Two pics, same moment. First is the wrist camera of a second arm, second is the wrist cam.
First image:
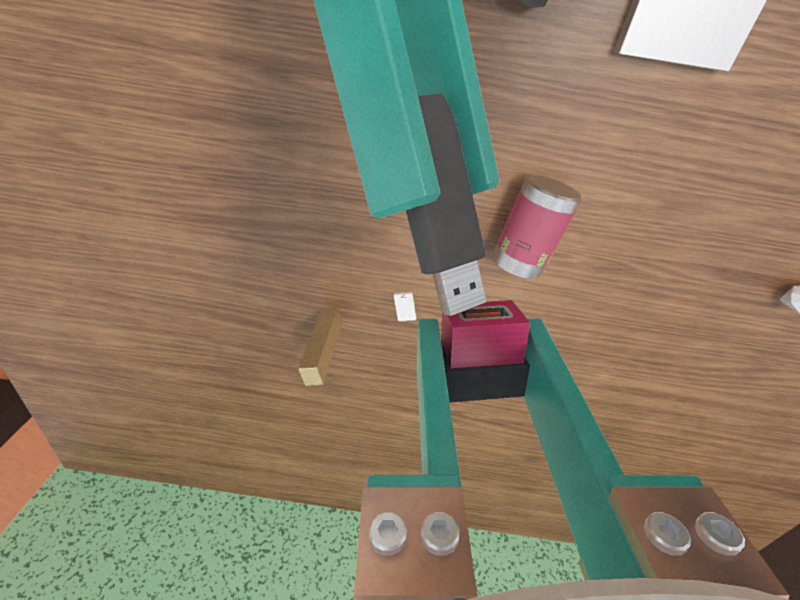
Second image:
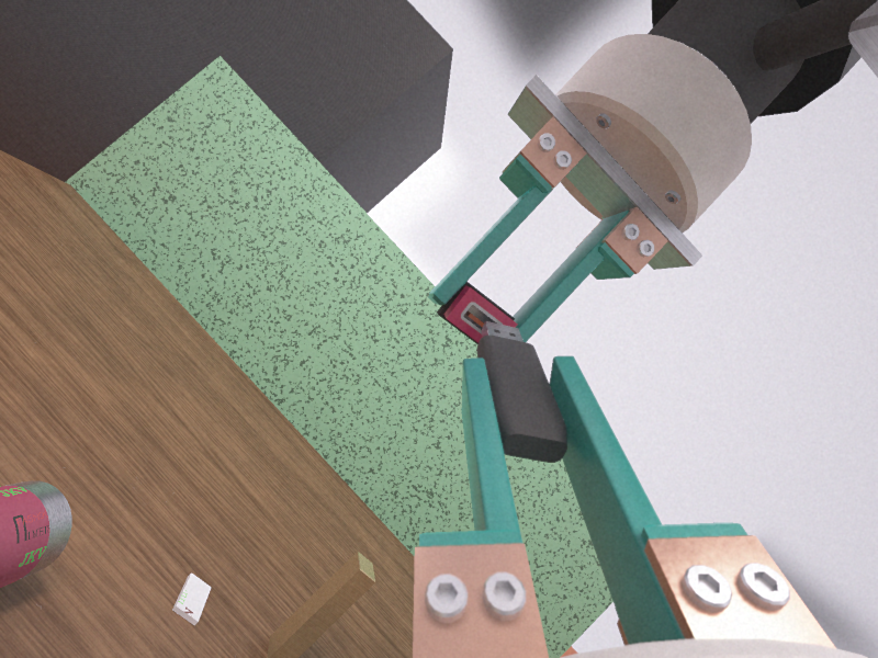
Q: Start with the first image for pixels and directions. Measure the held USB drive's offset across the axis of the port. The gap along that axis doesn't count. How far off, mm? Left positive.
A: 5 mm
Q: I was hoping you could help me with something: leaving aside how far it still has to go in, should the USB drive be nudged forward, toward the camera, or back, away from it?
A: back
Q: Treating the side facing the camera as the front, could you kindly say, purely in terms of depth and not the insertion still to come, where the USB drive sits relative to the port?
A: In front of it
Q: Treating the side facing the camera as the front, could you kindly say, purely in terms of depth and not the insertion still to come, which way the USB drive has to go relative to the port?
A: Toward the back
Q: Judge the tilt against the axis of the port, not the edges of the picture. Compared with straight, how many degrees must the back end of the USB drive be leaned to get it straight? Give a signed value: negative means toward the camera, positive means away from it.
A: -14°
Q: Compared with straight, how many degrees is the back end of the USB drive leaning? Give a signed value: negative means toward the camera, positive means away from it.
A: +14°
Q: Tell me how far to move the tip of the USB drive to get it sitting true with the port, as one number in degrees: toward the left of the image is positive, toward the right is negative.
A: 17°
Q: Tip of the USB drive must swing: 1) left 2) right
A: 1
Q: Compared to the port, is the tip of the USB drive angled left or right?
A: Right.
